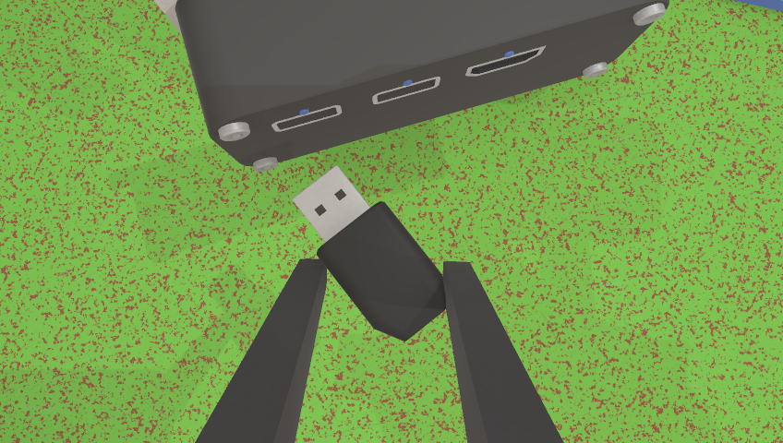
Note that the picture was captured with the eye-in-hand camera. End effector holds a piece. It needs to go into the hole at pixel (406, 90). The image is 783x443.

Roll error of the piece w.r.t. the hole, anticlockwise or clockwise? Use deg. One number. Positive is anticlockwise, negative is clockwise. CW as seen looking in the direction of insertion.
0
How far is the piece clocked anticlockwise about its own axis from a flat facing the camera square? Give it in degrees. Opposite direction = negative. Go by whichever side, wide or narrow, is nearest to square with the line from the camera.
-1
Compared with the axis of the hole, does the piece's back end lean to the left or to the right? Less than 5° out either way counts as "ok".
right
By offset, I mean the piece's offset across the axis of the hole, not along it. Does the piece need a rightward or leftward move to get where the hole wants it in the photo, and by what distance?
Rightward, 24.0 mm
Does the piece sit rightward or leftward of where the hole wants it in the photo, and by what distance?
Leftward, 24.0 mm
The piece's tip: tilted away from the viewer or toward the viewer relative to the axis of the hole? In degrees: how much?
toward, 1°
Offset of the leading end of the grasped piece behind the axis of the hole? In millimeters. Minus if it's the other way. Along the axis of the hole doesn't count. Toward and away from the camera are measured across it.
5.1
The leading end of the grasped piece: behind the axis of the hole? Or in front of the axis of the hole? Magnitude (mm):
behind, 5.1 mm
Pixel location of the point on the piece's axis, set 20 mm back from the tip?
x=372, y=256
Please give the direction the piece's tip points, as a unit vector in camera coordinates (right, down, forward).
[-0.62, -0.78, 0.08]
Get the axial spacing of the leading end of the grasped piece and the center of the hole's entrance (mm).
12.3 mm
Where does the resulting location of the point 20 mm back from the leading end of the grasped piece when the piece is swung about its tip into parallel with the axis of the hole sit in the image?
x=340, y=272
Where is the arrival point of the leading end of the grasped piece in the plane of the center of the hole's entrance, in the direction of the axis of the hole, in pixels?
x=299, y=129
